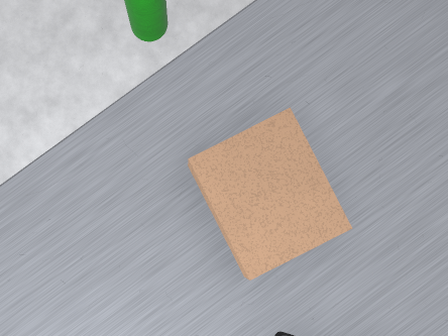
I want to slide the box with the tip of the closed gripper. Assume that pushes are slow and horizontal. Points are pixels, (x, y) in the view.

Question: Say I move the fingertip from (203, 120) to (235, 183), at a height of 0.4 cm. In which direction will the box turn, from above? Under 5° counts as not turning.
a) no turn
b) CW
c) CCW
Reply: c
